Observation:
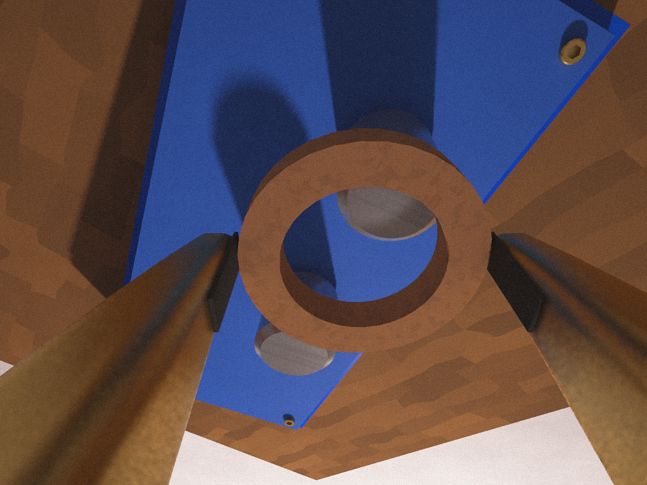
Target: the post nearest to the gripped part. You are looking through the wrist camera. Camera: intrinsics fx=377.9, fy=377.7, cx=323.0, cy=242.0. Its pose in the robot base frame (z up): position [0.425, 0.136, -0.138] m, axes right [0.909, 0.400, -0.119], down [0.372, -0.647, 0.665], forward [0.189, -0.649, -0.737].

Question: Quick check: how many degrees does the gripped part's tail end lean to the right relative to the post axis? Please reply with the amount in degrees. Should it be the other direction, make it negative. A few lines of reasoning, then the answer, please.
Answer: Leading end at (359, 242)
10 mm back along its center line: (365, 278)
If it were straight, that would be at (360, 281)
The difference has a component of 5.3 px to the right
At about 6.82 px/mm, that's 5.3 / 6.82 = 0.8 mm
Its tail end leans asin(0.8 / 10) = 5° that way, so its leading end points to the left
Answer: 5
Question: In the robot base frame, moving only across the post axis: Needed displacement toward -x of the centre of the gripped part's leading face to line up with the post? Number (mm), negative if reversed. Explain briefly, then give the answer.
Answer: Move to the right ≈ 6.7 mm, along [0.83, 0.55, -0.08]
Move away from the viewer ≈ -2.5 mm, along [0.56, -0.82, 0.11]
x: 6.7 × 0.83 + -2.5 × 0.56 = 4.2 mm
Answer: -4.2
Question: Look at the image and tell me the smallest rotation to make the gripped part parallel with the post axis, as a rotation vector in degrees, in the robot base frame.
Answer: [5, -2, 0]
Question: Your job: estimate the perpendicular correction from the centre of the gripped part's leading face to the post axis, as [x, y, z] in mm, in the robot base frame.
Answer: [4.1, 5.8, -0.8]
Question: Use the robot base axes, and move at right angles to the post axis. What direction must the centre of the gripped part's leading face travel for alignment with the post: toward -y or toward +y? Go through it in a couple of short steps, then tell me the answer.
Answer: Move to the right ≈ 6.7 mm, along [0.83, 0.55, -0.08]
Move away from the viewer ≈ -2.5 mm, along [0.56, -0.82, 0.11]
y: 6.7 × 0.55 + -2.5 × -0.82 = 5.7 mm
Answer: +y
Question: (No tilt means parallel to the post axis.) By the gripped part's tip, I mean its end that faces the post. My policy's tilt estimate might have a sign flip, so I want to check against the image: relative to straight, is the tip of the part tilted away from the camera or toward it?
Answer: The tip is tilted away from the camera.
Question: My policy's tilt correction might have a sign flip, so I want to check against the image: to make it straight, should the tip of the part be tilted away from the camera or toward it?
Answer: The tip should be tilted toward the camera.
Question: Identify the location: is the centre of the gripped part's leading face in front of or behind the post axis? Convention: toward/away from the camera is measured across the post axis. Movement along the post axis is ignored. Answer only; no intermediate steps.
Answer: Behind
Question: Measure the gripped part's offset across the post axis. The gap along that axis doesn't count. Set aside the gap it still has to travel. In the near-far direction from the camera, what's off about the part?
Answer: It's too far from the camera.
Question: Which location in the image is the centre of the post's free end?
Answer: (394, 199)
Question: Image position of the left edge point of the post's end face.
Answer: (347, 205)
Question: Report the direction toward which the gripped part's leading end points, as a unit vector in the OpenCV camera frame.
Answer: [-0.01, -0.52, 0.85]
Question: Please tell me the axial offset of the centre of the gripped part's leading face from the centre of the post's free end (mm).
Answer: 9.0
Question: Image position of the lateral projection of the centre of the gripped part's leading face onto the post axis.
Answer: (399, 226)
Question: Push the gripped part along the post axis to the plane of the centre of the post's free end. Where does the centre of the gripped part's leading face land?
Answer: (359, 215)
